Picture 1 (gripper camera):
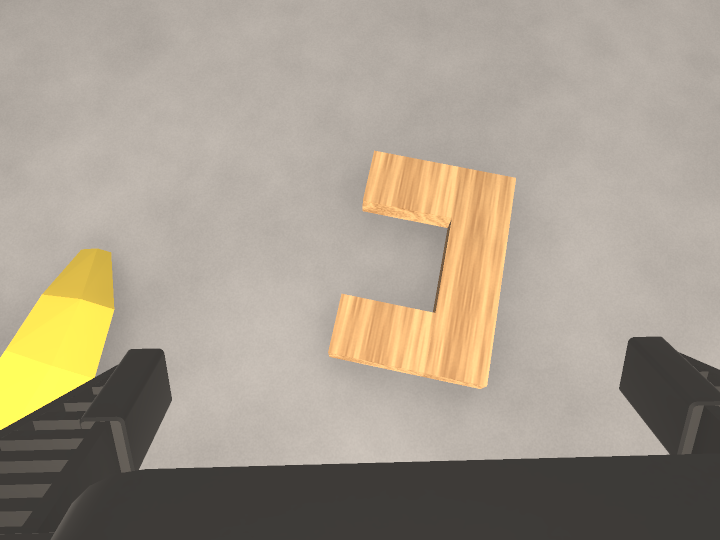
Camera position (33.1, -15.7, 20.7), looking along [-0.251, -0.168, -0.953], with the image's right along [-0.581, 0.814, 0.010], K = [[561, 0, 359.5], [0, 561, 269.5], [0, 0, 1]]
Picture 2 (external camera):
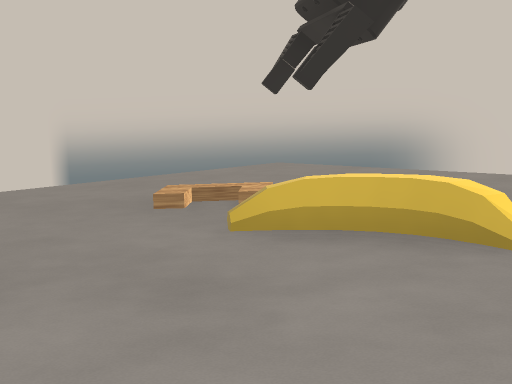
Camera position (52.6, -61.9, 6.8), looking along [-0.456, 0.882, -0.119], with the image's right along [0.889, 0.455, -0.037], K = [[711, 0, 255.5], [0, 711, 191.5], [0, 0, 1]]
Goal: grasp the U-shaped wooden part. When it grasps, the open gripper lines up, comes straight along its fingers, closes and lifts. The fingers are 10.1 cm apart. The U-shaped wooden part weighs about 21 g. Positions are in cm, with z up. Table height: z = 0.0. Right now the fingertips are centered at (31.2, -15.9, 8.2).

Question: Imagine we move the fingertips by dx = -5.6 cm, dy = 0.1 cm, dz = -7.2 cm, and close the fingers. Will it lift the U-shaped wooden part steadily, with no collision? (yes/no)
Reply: yes

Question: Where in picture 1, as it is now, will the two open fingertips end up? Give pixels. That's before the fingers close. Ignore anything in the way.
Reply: (333, 274) and (605, 268)

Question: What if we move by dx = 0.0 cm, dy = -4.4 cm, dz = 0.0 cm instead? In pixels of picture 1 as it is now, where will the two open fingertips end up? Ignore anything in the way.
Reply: (28, 265) and (458, 256)

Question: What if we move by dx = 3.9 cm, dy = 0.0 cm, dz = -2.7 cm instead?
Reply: (98, 517) and (502, 505)

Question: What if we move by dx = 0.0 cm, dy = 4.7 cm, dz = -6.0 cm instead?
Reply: (344, 487) and (668, 478)

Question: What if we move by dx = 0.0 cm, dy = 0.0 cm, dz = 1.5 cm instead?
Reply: (144, 365) and (656, 353)
